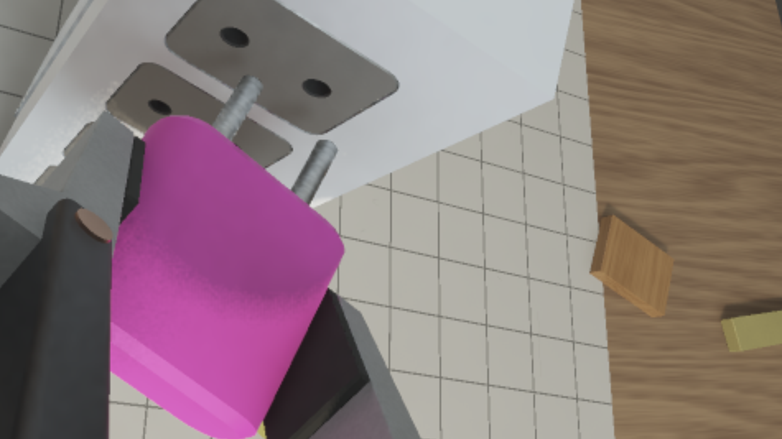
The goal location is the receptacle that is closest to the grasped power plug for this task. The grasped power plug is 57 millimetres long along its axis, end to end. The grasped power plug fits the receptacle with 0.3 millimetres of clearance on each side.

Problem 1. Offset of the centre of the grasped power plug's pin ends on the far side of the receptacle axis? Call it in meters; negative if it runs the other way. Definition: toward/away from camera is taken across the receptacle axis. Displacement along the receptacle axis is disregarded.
0.0013

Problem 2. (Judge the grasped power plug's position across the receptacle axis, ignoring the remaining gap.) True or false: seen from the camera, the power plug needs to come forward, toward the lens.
True

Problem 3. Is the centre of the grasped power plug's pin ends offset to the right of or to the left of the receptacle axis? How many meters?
Right, 0.0060 m

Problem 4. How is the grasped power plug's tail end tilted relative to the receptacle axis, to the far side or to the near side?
Near side

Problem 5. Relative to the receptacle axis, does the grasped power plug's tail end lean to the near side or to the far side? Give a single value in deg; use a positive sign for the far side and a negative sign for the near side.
-1.9

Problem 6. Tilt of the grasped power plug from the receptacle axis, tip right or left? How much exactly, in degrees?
Right, 8.2°

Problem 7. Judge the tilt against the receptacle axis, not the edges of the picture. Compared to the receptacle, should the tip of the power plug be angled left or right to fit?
Left.
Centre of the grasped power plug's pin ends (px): (291, 114)
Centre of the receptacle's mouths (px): (276, 63)
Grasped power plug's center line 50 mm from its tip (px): (160, 341)
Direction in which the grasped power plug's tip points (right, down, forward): [0.47, -0.77, 0.43]
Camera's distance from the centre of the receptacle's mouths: 15.8 cm
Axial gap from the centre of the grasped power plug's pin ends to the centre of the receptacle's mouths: 0.0085 m
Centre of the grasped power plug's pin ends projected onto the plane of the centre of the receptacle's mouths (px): (304, 78)
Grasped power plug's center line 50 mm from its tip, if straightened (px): (199, 363)
